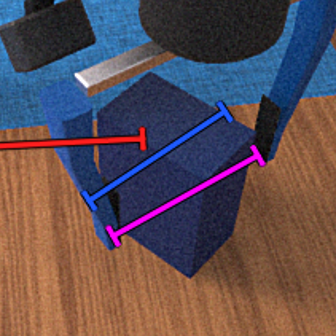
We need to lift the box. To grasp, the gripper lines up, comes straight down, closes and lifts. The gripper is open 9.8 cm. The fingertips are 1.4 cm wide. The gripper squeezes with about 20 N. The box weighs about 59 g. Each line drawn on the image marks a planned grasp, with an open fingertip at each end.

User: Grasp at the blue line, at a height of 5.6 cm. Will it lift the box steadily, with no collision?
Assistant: Yes
